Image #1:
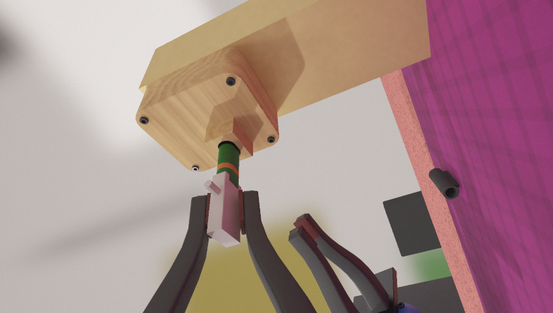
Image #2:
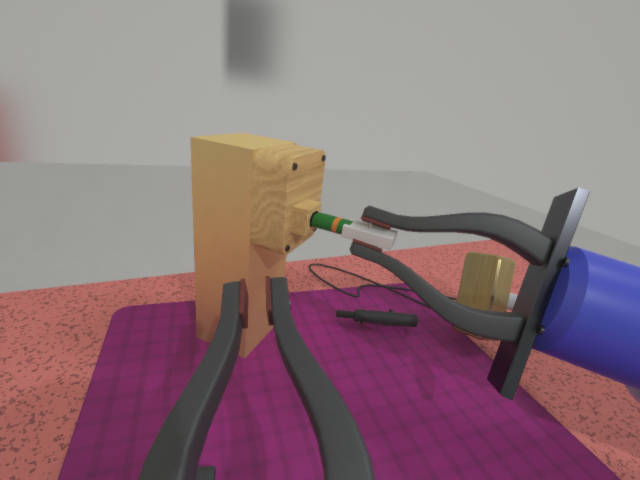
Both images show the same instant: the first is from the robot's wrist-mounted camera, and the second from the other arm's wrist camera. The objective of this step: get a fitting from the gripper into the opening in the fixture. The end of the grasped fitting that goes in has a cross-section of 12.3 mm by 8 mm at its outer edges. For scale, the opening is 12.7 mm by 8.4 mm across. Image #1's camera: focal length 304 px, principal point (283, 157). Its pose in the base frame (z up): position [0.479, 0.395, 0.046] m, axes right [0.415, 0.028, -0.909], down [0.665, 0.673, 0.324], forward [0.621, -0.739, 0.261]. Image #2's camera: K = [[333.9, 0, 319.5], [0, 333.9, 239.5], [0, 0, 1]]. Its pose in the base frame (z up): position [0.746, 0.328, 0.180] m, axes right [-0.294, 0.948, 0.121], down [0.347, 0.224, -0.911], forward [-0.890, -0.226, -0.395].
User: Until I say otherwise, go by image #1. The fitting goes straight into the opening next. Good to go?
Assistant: Yes. It's lined up and straight, so guide it straight in.
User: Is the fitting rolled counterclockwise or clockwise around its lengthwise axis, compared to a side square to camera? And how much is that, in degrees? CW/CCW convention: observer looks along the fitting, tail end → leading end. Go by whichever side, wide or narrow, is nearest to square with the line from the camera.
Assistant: Counterclockwise, 34°
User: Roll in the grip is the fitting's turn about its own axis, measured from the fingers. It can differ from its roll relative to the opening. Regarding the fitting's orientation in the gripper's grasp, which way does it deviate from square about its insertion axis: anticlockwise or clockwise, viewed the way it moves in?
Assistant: Anticlockwise
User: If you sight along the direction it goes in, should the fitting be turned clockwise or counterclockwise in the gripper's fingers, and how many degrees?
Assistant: Clockwise, 26 degrees
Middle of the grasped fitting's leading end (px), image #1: (229, 151)
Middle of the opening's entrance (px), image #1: (229, 149)
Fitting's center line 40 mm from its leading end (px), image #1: (225, 219)
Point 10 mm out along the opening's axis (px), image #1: (228, 164)
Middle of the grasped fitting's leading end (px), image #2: (315, 219)
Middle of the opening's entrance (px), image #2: (314, 218)
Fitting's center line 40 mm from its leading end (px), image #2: (379, 236)
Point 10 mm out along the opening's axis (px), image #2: (329, 222)
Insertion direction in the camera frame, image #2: [-0.91, -0.26, 0.31]
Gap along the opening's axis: 1.2 mm
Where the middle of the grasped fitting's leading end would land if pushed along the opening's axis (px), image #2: (314, 218)
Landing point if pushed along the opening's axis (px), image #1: (229, 149)
